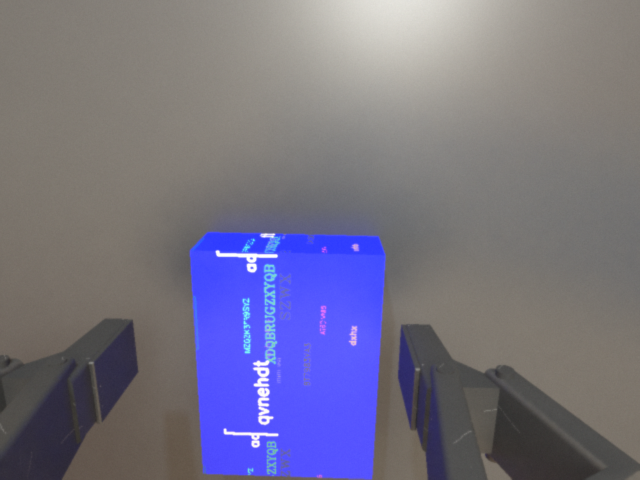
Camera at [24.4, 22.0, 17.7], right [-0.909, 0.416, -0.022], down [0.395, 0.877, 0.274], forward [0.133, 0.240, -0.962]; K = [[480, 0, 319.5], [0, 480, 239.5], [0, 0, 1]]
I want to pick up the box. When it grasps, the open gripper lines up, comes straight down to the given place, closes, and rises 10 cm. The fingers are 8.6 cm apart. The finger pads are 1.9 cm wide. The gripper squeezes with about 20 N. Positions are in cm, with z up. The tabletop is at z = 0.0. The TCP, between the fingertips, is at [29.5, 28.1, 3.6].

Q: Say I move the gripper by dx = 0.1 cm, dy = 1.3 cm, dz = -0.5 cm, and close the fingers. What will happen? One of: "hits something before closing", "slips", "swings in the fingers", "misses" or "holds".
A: misses

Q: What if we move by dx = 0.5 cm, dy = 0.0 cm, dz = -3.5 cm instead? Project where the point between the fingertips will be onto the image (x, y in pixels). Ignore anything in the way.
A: [267, 309]

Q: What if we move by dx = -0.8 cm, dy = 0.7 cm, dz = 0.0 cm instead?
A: [297, 357]

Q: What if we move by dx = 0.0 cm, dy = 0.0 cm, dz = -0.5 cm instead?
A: [269, 340]
